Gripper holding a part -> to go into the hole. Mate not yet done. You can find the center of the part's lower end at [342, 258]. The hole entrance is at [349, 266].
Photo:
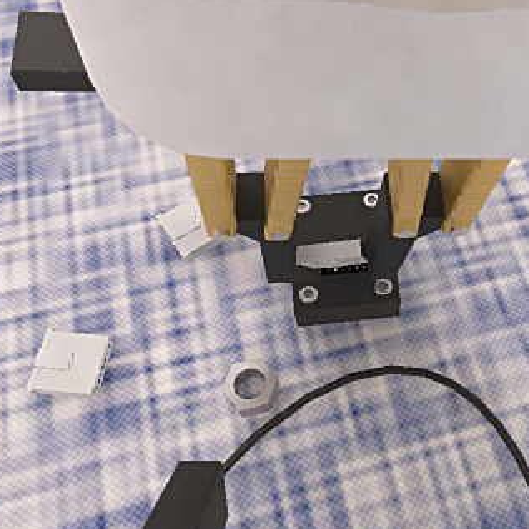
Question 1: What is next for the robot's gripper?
Swing the part's tail end 12° right and 22° to the far side, pivoting on its bottom. Turn it 3° counterclockwise, as seen from its tail end. Move the part 2 mm right and 2 mm to the near side. Then slide it straight in.
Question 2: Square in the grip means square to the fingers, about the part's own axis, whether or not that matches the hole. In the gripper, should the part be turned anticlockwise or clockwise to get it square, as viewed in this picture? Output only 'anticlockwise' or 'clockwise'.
clockwise
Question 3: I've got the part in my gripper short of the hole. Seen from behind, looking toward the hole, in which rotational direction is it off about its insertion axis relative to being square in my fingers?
Counter-clockwise
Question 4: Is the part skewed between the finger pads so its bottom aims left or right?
Right
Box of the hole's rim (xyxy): [318, 256, 380, 276]
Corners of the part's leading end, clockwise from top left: [313, 254], [370, 247], [371, 262], [314, 268]
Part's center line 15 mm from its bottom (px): [331, 253]
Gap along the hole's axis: 3 mm
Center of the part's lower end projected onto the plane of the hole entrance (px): [342, 262]
